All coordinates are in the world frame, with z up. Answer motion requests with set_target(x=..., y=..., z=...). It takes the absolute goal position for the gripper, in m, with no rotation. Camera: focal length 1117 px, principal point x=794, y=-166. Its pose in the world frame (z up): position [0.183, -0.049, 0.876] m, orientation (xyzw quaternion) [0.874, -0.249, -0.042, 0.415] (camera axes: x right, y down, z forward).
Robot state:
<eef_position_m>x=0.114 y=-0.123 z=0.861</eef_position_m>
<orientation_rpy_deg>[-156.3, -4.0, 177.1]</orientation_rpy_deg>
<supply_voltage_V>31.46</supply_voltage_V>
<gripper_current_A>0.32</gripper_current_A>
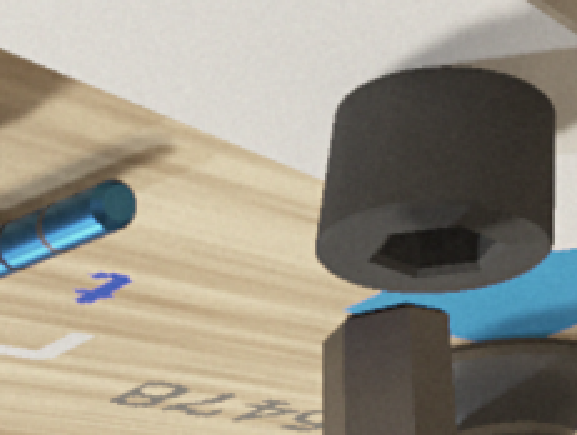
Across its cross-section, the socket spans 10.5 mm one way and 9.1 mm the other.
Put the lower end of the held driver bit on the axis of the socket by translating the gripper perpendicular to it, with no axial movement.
set_target(x=0.115, y=-0.128, z=0.861)
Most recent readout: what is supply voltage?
31.46 V
